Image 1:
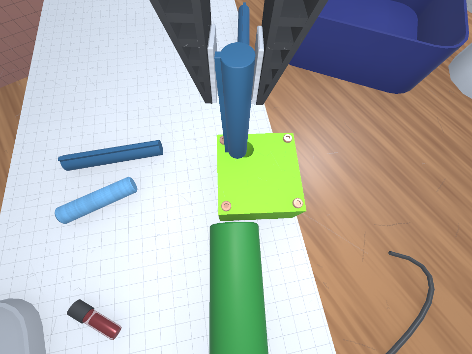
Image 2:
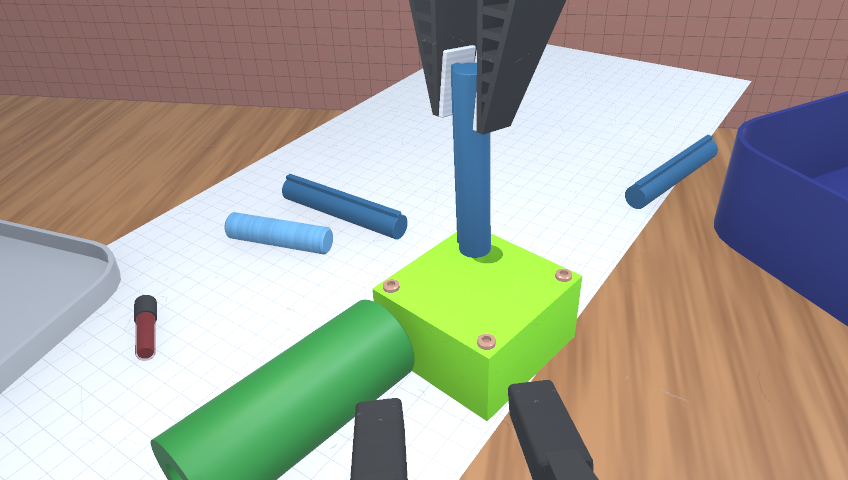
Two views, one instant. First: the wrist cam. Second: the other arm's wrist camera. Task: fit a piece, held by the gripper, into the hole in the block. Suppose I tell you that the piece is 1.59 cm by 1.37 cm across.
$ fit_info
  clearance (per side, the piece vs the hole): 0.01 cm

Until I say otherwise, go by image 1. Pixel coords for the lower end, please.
(237, 150)

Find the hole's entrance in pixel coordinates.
(244, 149)

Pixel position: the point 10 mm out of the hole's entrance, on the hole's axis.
(245, 142)

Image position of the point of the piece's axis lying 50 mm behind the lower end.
(237, 106)

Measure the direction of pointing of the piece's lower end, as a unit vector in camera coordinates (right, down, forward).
[0.02, 0.36, 0.93]

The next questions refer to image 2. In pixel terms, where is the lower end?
(474, 249)

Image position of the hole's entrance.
(486, 253)

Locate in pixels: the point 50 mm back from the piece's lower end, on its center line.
(472, 143)

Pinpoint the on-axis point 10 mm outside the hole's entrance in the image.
(487, 234)

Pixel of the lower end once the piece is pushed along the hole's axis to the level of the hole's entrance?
(474, 250)

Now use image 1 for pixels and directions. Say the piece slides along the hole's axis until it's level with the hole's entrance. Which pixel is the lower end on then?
(237, 150)

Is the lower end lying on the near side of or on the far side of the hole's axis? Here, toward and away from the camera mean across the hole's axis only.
near side

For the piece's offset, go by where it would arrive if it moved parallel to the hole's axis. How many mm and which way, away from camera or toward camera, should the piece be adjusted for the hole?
2.2 mm away from the camera.

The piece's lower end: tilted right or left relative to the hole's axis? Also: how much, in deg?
right, 3°

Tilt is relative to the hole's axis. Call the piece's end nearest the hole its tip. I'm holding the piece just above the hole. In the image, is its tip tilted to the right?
Yes

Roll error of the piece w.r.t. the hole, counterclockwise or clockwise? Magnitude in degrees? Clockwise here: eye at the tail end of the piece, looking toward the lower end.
clockwise, 4°

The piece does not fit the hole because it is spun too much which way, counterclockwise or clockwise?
clockwise
